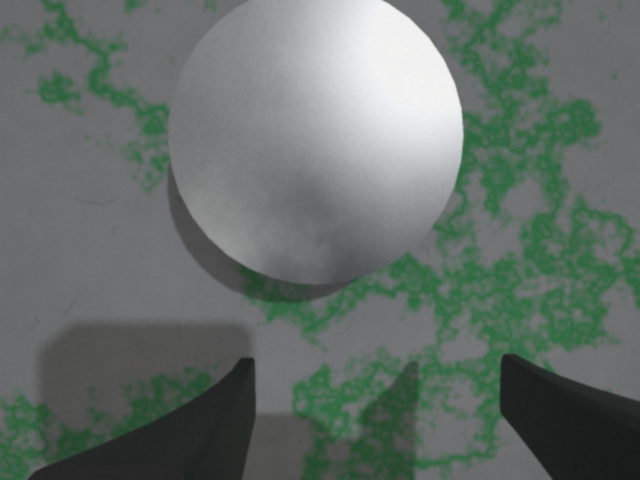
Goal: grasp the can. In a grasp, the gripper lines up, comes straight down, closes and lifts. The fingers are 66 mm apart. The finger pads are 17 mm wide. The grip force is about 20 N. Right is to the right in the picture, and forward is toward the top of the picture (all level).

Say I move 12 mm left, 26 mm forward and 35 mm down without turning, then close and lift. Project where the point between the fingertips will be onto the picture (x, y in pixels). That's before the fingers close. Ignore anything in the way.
(327, 269)

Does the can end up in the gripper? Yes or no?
No
